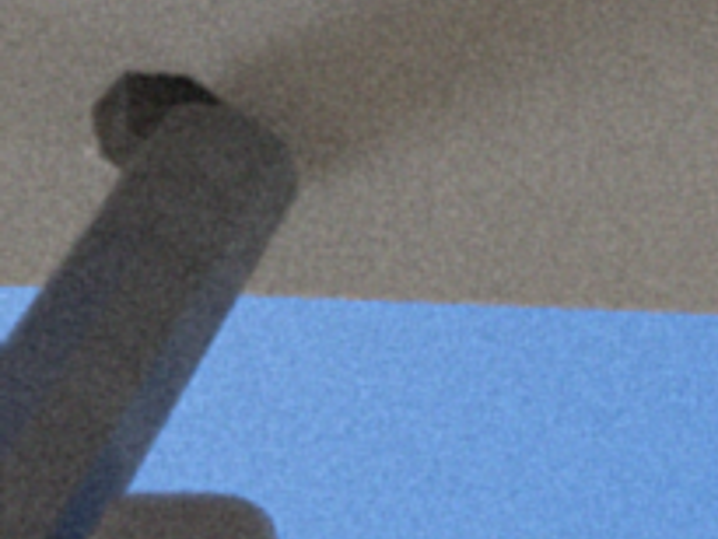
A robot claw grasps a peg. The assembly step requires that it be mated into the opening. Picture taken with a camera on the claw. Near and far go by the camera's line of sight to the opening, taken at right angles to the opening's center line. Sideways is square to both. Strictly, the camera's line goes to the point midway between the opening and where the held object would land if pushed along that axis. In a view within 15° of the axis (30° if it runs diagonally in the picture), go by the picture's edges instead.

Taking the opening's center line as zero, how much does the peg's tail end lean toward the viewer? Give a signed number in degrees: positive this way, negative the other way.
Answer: -2

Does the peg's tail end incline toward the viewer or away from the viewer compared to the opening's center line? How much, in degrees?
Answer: away, 2°

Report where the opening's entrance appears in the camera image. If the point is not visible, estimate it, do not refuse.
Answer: (169, 137)

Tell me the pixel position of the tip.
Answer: (223, 166)

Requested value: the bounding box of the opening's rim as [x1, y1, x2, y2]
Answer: [92, 72, 246, 199]

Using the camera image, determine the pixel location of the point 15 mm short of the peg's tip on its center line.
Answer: (111, 339)

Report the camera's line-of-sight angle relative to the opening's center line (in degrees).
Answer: 38°

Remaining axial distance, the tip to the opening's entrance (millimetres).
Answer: 2.7 mm

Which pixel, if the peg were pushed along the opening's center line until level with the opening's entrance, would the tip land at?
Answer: (239, 139)

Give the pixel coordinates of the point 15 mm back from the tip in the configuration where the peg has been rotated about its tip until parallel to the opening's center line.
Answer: (117, 333)
